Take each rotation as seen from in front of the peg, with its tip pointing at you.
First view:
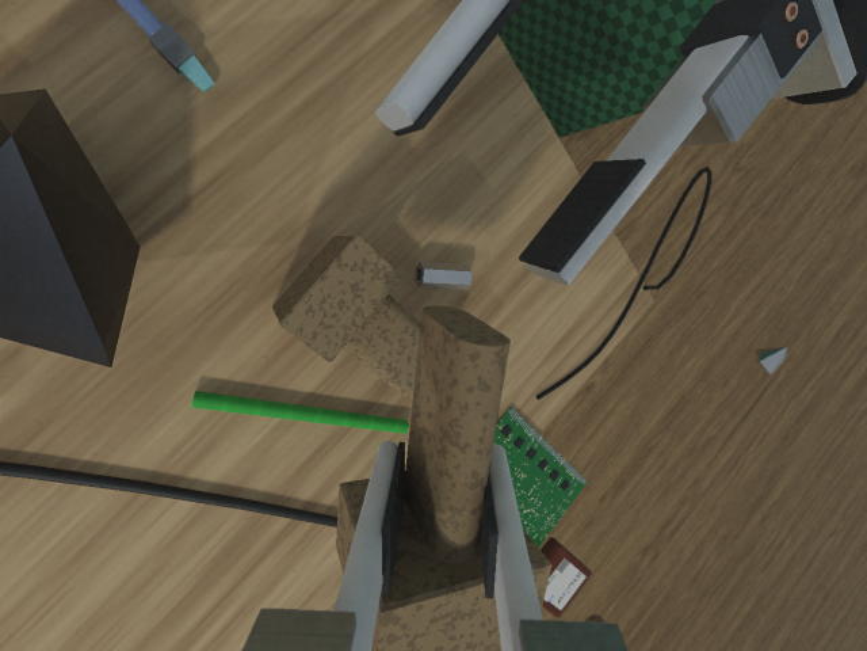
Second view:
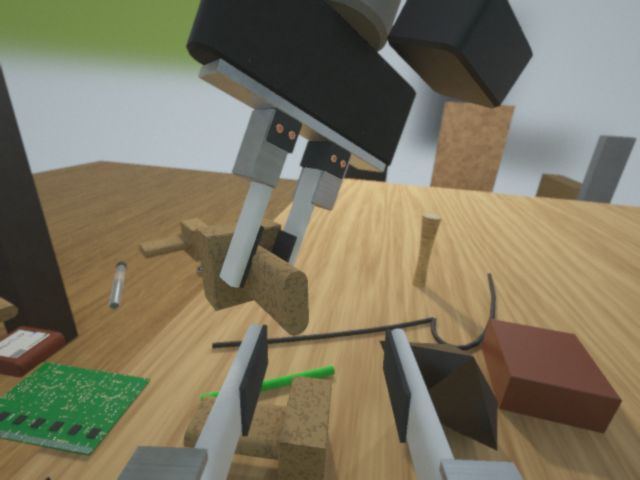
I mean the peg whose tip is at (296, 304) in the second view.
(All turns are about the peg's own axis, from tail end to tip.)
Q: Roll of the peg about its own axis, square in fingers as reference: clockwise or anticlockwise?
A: Anticlockwise
